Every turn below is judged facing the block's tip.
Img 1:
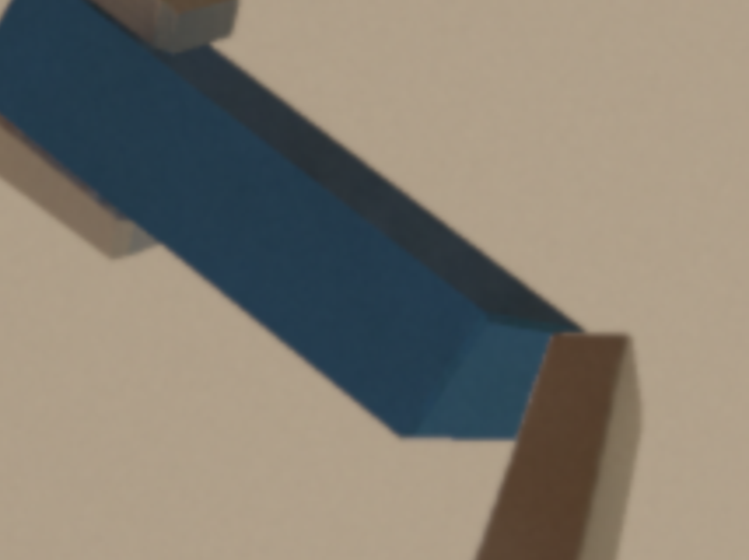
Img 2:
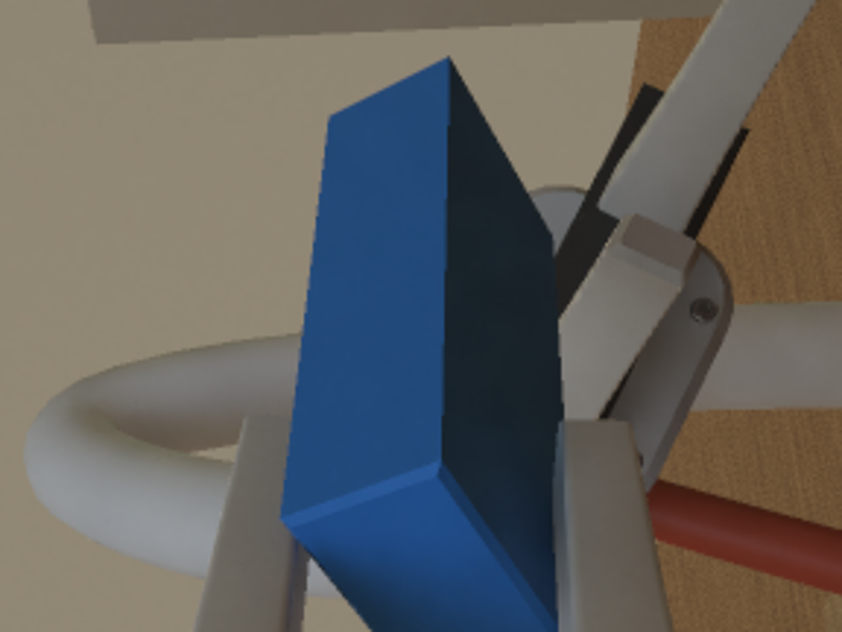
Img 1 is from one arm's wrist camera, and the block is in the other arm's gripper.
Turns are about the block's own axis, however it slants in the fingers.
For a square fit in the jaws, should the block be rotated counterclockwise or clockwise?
Counterclockwise

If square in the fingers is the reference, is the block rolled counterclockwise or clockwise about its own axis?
Clockwise
